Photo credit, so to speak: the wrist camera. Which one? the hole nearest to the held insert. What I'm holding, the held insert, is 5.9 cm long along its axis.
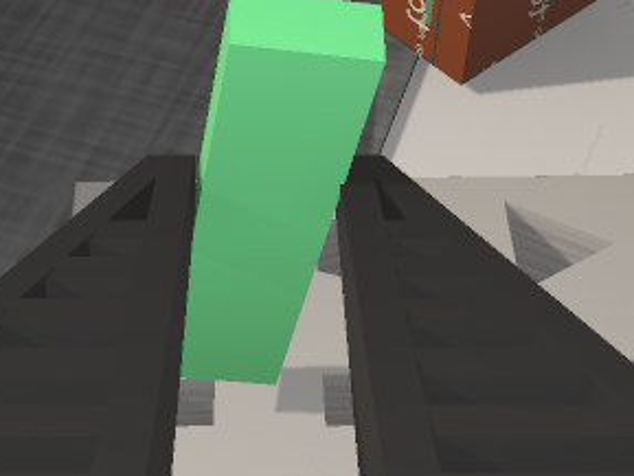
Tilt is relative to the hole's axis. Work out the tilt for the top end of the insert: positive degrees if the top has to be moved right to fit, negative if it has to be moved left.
-8°

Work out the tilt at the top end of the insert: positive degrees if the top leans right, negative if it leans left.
+8°

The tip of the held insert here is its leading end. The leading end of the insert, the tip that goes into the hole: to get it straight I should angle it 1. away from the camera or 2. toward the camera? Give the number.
2

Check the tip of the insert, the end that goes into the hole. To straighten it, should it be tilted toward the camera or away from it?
Toward the camera

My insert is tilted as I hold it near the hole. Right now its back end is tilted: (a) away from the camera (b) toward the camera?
b

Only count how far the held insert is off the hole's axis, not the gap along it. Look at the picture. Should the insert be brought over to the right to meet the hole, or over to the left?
left
